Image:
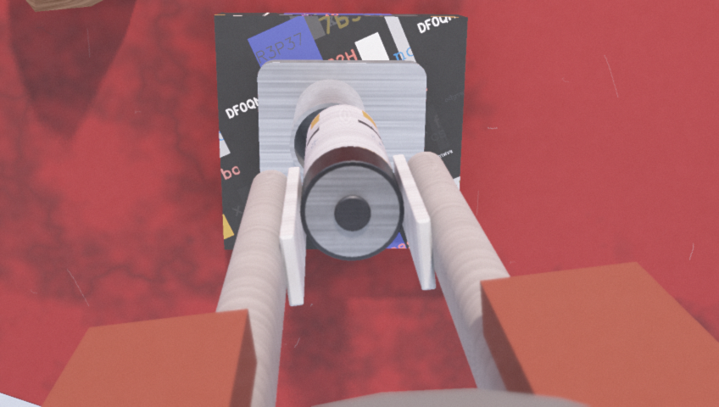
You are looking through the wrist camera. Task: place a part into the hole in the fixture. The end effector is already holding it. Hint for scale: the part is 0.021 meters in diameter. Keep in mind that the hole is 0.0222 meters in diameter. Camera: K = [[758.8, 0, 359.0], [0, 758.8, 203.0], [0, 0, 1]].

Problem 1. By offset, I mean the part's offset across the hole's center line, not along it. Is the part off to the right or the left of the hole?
It's off to the right.
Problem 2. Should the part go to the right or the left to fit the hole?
It should go to the left.
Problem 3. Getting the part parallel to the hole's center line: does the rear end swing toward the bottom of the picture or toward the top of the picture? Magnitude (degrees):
0°
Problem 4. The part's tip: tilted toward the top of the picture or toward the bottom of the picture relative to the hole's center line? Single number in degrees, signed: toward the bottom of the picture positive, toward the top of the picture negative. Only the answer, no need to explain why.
0
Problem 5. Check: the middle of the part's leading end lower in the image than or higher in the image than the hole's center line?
higher
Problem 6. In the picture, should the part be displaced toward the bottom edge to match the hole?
Yes
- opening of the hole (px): [331, 144]
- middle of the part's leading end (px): [343, 140]
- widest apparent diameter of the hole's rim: 75 px
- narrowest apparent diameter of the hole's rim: 73 px
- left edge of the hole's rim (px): [294, 145]
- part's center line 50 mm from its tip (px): [349, 186]
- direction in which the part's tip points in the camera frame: [-0.05, -0.28, 0.96]
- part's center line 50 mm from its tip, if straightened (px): [349, 187]
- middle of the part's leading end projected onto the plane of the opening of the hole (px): [342, 137]
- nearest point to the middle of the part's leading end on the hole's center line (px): [332, 148]
